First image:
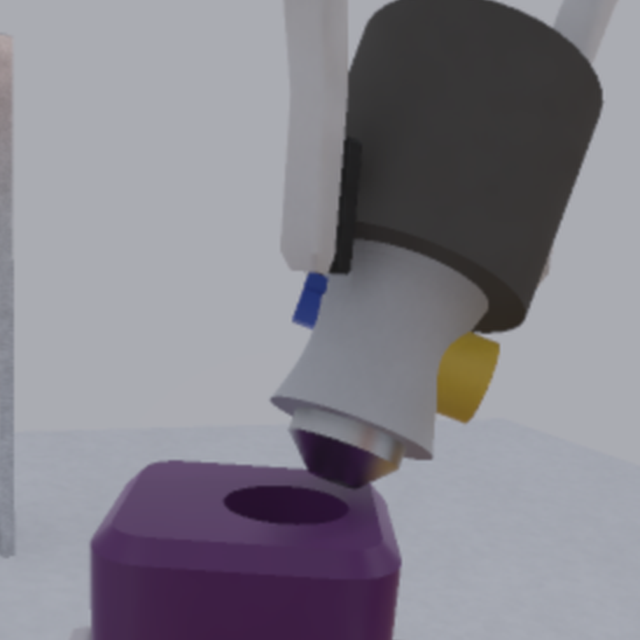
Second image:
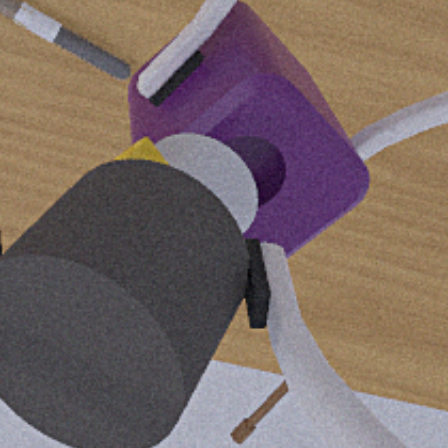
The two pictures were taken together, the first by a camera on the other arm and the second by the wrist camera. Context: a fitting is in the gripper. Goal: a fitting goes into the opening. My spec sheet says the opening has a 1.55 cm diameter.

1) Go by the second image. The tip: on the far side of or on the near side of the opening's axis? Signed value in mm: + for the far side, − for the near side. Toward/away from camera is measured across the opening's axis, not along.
-3.3
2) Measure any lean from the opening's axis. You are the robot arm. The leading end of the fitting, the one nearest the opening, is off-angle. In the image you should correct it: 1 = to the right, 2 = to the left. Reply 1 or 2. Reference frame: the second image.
2
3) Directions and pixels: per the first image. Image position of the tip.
x=332, y=480
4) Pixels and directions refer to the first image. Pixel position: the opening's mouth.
x=286, y=504
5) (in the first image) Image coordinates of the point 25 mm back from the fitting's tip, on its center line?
x=400, y=294
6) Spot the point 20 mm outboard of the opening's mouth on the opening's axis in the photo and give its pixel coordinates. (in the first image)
x=297, y=338
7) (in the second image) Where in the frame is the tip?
x=210, y=173
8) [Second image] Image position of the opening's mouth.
x=244, y=174
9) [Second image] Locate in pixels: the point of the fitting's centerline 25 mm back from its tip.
x=156, y=244
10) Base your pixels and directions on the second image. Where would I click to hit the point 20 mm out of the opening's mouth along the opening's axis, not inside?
x=262, y=231
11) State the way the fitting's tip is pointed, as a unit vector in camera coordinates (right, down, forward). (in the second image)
[0.38, -0.43, 0.82]
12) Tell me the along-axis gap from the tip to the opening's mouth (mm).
2.3
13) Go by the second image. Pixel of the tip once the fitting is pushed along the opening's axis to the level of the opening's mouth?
x=208, y=167
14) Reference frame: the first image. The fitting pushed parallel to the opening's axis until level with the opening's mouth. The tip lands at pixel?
x=330, y=497
